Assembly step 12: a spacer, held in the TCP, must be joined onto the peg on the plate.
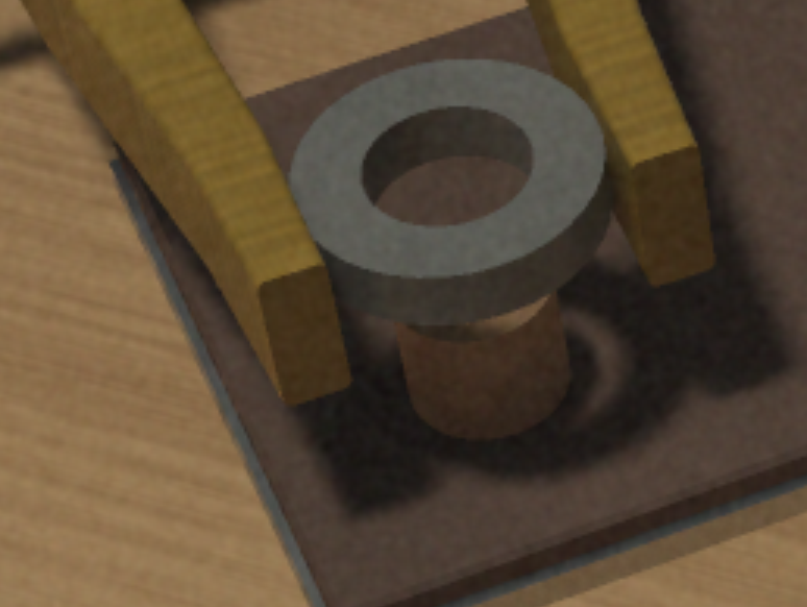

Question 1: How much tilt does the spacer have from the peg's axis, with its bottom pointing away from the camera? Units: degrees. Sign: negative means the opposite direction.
0

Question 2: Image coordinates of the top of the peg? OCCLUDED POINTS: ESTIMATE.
[469, 272]

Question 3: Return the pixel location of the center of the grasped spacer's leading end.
[456, 215]

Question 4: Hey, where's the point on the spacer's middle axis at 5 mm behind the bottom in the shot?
[451, 187]

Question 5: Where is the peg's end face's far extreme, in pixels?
[460, 227]

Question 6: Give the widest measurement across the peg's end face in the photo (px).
135 px

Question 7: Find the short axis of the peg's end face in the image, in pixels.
93 px

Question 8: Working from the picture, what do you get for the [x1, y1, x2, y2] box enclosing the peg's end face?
[402, 225, 536, 320]

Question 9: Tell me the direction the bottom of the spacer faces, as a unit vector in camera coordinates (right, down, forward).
[0.03, 0.70, 0.71]

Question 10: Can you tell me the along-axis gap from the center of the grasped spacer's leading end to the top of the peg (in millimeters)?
11 mm

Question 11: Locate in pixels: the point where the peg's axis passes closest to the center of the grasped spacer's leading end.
[457, 214]

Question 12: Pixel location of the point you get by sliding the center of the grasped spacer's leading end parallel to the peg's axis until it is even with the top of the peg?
[468, 273]

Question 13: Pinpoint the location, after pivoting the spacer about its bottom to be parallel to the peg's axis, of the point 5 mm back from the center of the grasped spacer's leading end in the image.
[451, 187]
